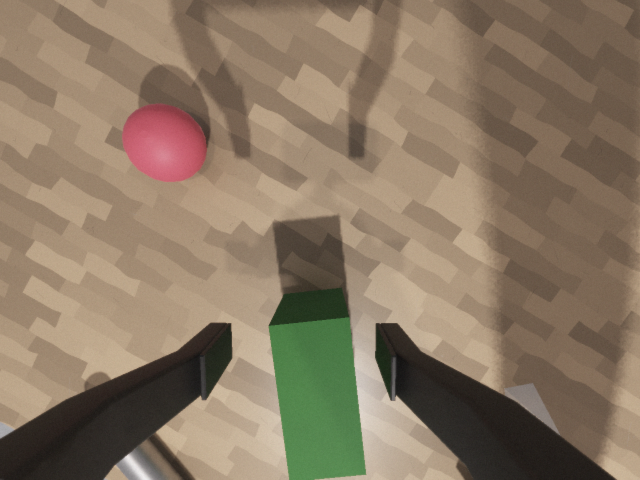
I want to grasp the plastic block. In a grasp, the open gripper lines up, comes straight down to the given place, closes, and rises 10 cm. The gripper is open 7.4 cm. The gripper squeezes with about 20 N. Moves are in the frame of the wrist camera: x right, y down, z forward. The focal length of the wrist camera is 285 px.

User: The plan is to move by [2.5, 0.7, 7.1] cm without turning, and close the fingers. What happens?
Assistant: A finger hits the plastic block on the way in.

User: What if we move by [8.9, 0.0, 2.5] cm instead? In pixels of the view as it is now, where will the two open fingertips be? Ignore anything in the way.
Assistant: [391, 325] and [514, 326]

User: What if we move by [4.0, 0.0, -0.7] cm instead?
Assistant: [309, 345] and [460, 345]

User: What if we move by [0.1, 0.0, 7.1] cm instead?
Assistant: [262, 307] and [358, 307]

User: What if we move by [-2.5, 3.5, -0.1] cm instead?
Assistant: [181, 409] and [326, 410]

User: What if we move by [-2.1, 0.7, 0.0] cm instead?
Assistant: [192, 353] and [334, 353]

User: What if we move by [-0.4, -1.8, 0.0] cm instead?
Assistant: [224, 305] and [366, 306]

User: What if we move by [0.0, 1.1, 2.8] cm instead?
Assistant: [246, 342] and [366, 342]

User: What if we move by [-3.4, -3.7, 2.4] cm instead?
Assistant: [188, 265] and [310, 265]
